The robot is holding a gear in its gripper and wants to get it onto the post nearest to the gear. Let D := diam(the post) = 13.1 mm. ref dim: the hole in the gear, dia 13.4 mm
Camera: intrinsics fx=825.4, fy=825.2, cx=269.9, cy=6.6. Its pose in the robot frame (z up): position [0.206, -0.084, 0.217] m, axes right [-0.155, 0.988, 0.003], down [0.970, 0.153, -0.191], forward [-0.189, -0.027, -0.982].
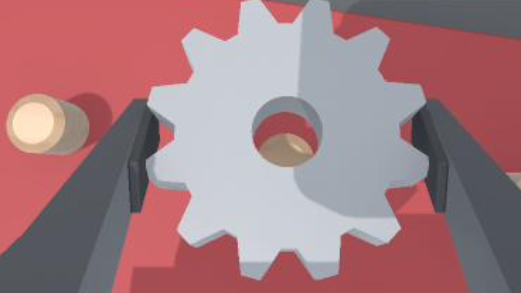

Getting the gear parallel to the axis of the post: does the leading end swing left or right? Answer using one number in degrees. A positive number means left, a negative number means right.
0

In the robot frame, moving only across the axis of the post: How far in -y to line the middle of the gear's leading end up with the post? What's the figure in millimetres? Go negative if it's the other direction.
-0.9

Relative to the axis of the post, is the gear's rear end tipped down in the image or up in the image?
up

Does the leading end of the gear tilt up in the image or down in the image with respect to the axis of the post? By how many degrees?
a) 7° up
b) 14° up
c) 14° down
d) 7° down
d

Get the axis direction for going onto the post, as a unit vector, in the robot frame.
[0.00, 0.00, -1.00]

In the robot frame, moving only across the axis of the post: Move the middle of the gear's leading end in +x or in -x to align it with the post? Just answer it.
+x

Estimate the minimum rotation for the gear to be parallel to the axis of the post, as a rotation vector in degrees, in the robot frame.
[-1, 7, 0]

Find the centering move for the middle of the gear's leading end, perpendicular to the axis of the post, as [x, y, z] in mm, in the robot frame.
[3.7, 0.9, 0.0]

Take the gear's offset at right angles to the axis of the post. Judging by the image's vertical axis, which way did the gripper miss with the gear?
Up

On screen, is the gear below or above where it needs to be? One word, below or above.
above

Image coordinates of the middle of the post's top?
[285, 163]

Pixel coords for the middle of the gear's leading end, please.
[285, 144]

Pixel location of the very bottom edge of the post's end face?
[285, 184]

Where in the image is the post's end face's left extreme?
[264, 163]

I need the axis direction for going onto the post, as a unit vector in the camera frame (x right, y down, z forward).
[0.00, 0.19, 0.98]

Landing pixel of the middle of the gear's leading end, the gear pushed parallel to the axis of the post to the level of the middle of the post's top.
[284, 145]

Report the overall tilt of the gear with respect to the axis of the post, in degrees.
7°
